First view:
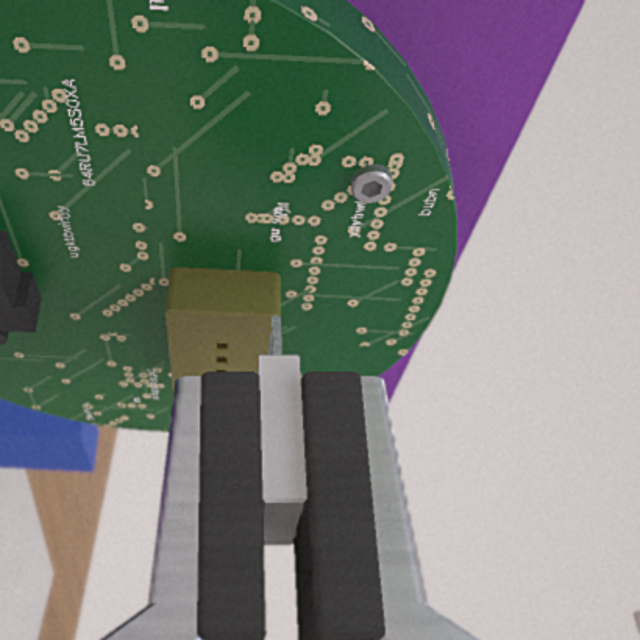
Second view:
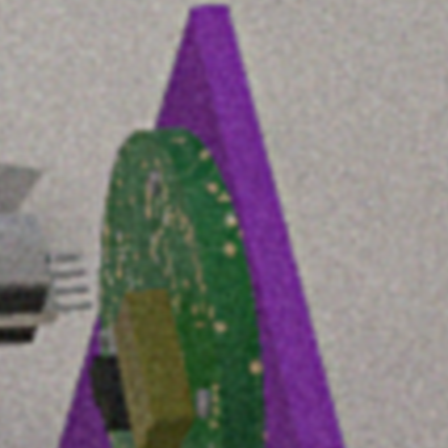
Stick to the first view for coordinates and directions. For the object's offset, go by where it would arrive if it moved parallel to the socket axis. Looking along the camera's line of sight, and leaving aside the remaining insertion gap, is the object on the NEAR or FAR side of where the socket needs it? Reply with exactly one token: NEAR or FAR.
NEAR
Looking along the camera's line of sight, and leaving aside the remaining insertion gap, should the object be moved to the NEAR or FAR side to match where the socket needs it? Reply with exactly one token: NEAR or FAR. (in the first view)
FAR
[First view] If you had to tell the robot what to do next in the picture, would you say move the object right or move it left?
I'd say move it left.
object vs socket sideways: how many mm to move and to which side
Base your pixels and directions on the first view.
7 mm, left
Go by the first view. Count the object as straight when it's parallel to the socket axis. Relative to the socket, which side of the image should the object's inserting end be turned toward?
Right
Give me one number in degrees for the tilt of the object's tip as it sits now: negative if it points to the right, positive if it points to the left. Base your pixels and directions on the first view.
+3°
